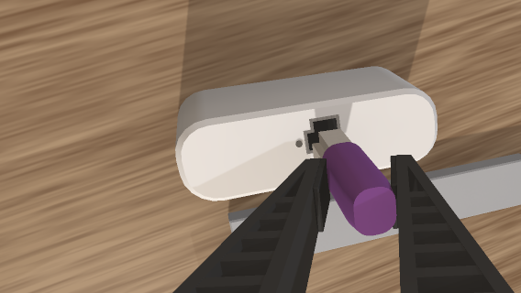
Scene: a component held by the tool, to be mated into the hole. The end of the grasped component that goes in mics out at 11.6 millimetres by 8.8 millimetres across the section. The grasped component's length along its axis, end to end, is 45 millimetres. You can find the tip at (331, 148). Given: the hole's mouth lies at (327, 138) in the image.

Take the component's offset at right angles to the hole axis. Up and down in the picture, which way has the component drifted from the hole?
Down
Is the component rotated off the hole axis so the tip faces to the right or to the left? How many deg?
0.0°
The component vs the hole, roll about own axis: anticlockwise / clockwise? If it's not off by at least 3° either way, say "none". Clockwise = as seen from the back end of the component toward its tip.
none
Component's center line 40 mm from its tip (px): (368, 202)
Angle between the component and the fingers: 18.1°
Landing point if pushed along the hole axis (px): (327, 143)
